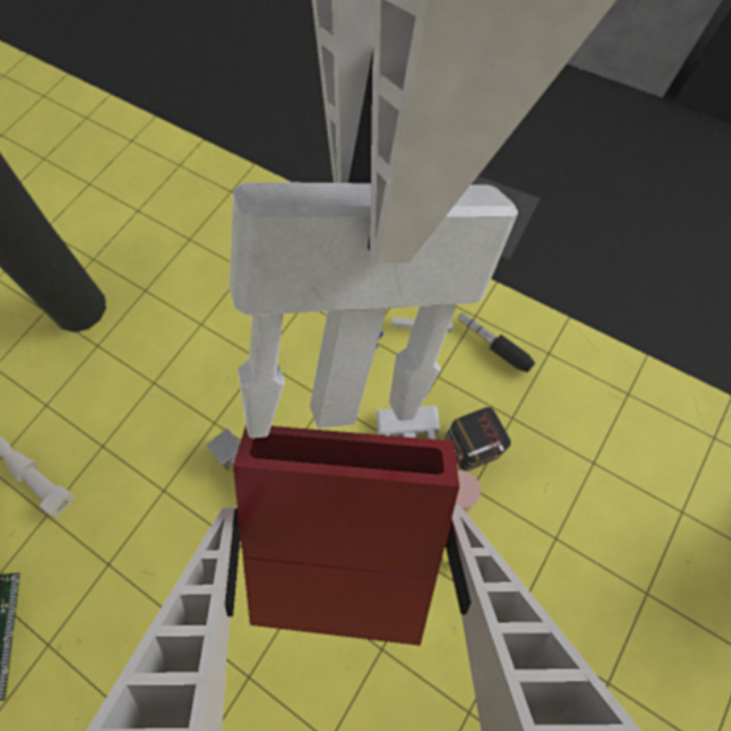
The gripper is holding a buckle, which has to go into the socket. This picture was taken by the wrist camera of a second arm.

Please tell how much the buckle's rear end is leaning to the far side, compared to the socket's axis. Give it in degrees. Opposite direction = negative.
-5

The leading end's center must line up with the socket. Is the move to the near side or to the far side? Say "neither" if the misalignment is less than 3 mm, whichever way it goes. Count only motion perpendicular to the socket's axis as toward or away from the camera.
neither

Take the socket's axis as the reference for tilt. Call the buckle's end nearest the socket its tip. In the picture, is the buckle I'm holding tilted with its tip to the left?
Yes

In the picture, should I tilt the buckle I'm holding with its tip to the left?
No

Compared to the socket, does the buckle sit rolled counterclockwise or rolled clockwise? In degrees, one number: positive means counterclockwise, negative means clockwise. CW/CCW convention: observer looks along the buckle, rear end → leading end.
22

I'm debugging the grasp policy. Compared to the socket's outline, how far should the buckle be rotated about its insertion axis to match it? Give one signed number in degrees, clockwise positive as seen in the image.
22°

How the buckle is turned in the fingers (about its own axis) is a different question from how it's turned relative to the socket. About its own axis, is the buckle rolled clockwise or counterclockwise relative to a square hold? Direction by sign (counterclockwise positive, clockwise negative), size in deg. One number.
-1
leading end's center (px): [331, 417]
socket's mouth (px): [346, 452]
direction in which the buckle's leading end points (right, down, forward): [-0.13, 0.74, 0.66]
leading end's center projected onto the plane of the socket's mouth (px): [330, 450]
